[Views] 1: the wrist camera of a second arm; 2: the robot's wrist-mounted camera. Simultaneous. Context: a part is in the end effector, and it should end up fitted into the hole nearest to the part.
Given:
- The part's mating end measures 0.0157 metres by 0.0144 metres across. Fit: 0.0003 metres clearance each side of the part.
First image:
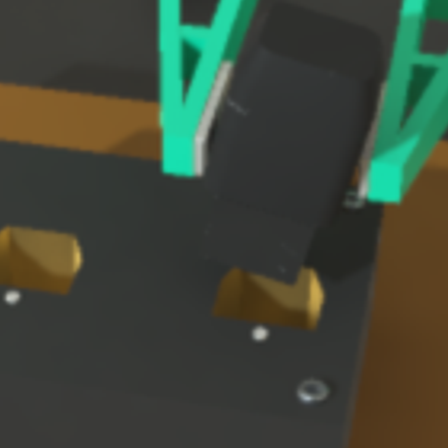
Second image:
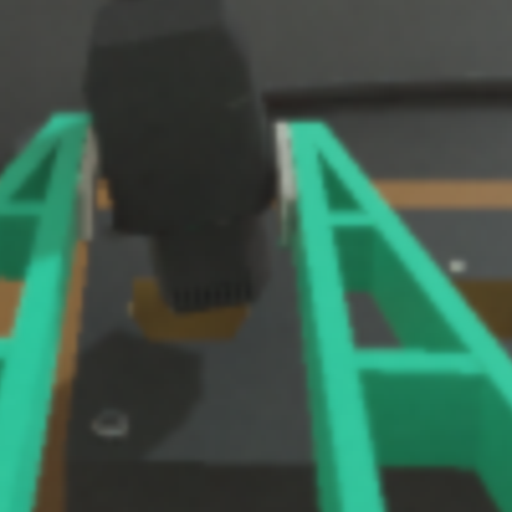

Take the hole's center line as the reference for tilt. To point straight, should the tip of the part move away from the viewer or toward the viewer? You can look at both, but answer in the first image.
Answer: toward
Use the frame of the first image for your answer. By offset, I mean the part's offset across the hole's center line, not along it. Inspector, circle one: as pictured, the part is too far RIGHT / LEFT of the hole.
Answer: Left
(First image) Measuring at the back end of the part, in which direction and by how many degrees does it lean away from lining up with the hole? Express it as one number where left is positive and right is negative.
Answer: -11°
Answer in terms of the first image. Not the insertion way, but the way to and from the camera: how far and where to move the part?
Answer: 3.7 mm closer to the camera
